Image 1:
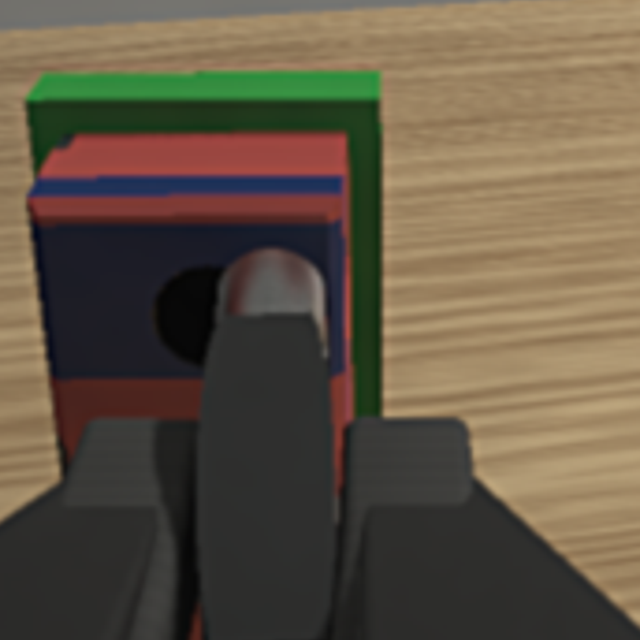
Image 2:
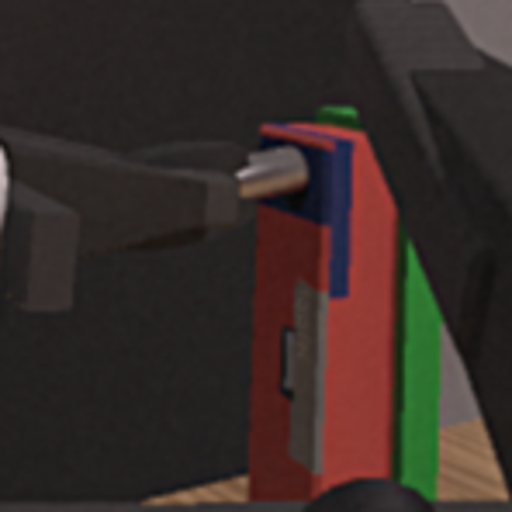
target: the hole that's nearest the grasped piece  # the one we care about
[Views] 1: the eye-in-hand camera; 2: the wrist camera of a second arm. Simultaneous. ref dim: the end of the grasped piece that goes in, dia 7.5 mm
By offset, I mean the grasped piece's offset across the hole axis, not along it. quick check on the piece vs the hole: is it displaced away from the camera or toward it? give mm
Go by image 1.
toward the camera, 5.0 mm

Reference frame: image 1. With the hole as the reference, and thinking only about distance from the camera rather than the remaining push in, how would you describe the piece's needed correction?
Further from the camera

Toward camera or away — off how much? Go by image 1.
5.0 mm toward the camera.

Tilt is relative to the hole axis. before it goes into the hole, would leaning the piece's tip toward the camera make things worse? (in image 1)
yes

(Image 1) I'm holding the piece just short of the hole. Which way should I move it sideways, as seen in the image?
Left.

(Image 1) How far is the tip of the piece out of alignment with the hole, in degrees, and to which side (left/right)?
6 degrees, left
